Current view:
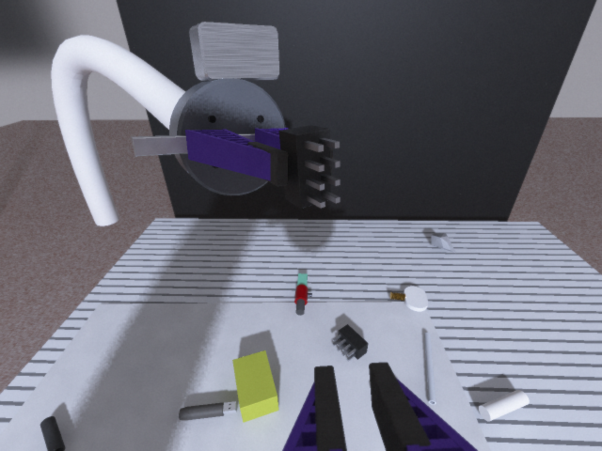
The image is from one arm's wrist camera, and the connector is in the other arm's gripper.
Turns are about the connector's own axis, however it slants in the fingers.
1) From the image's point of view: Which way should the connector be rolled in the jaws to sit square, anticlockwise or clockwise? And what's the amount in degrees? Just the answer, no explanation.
7 degrees clockwise
